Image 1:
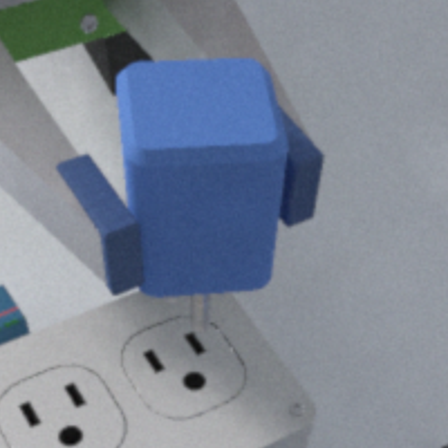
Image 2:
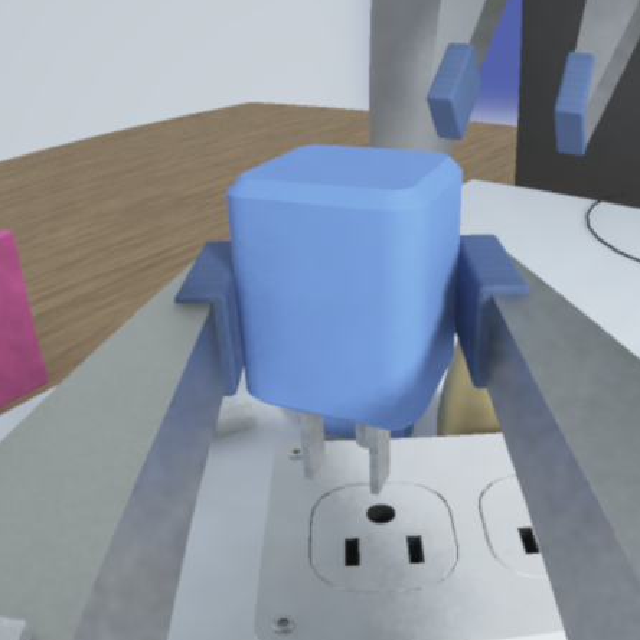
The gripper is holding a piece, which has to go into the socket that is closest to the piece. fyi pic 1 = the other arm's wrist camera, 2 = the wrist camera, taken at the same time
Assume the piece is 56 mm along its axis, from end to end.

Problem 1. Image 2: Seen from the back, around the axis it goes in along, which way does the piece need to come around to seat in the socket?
Counterclockwise
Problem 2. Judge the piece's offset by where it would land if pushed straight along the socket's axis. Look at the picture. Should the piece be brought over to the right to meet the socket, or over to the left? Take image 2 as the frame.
right
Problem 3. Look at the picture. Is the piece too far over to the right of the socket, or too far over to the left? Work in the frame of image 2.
left
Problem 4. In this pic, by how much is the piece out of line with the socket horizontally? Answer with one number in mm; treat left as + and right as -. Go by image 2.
+5 mm
